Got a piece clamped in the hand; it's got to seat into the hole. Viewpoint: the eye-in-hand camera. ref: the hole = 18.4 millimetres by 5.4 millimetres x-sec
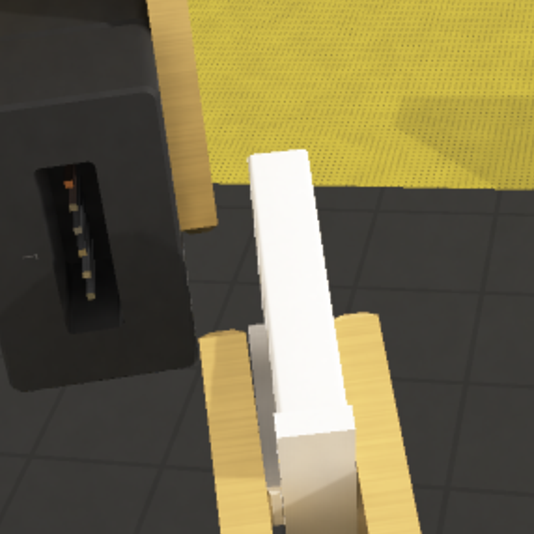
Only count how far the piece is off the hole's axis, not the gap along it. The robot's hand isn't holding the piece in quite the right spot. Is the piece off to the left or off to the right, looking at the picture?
It's off to the right.
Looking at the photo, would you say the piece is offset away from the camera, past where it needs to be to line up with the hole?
No
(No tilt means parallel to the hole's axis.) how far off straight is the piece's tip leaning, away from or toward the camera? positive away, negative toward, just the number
-14.5°
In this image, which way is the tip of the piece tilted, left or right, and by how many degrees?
Right, 2.7 degrees
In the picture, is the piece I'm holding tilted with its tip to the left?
No
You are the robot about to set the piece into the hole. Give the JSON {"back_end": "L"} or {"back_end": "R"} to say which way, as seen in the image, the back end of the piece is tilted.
{"back_end": "L"}
